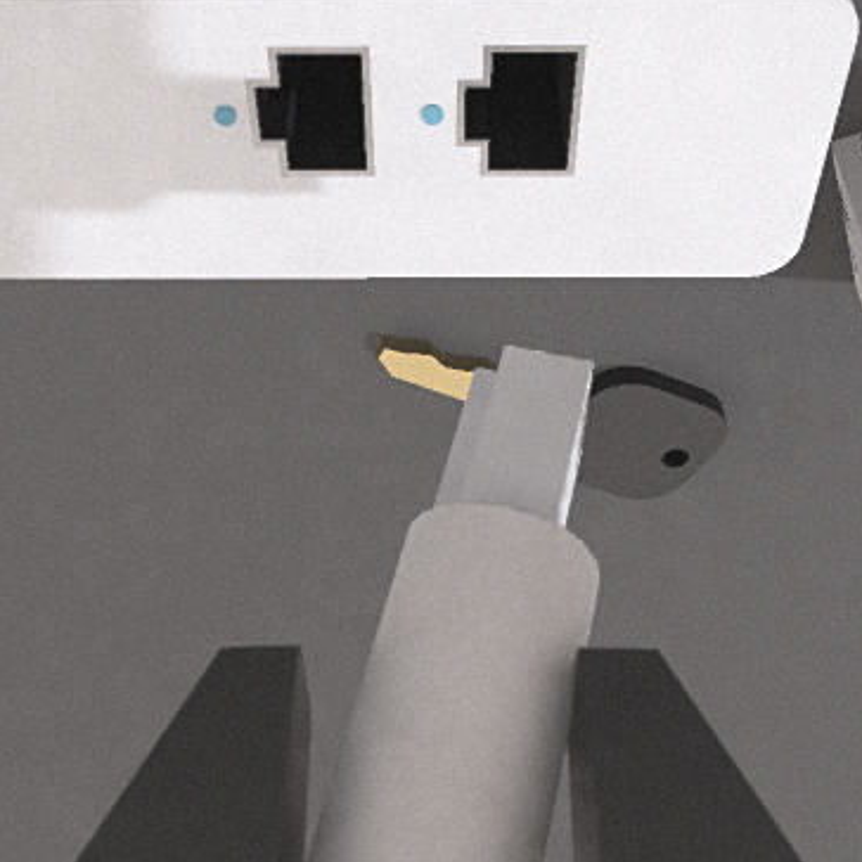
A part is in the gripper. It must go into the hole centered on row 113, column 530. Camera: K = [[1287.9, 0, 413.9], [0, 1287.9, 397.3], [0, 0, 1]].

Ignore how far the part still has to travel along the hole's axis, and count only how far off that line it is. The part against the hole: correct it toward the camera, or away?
toward the camera
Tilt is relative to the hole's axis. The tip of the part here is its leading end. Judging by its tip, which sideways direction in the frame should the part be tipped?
Left
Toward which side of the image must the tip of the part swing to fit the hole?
Left
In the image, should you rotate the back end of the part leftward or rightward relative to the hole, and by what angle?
Rightward, 14.7°
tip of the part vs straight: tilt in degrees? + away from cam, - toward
-4.1°
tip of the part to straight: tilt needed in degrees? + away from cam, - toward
+4.1°
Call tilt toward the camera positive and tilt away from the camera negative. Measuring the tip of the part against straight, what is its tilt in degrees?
+4.1°
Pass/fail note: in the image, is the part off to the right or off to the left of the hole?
Off to the left
